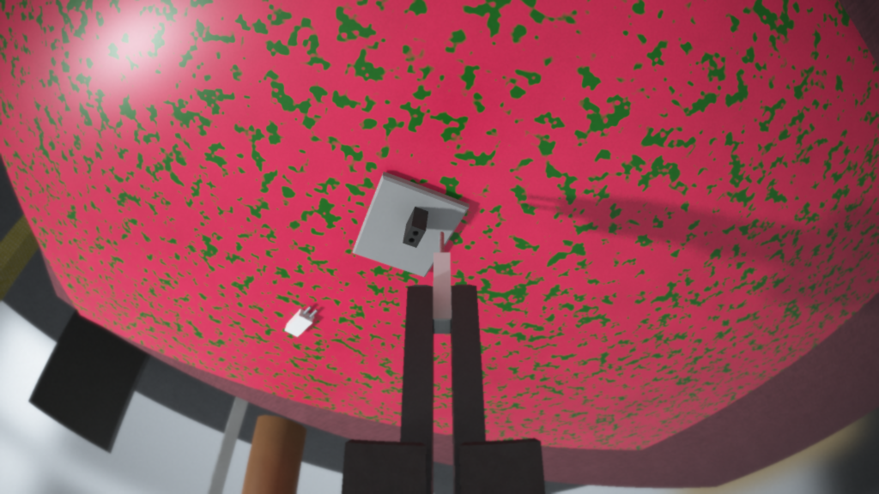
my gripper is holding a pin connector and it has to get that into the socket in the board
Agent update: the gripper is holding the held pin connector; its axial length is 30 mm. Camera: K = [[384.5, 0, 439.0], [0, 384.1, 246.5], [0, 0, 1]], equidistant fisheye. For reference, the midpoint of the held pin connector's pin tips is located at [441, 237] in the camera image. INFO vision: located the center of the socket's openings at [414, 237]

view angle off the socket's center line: 44°
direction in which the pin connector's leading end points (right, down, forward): [0.00, -0.76, 0.65]
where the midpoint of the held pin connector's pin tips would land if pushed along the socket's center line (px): [443, 221]
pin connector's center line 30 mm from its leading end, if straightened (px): [434, 321]
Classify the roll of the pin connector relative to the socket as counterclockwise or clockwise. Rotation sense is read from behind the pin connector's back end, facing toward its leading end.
counterclockwise
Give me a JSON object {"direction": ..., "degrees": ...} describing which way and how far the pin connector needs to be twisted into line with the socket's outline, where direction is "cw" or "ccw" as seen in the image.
{"direction": "cw", "degrees": 24}
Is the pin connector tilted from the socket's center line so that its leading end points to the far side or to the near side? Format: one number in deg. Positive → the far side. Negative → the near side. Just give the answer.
-5
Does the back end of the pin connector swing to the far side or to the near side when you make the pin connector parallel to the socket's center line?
near side
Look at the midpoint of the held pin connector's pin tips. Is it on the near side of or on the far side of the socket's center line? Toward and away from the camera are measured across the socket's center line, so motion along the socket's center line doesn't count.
near side
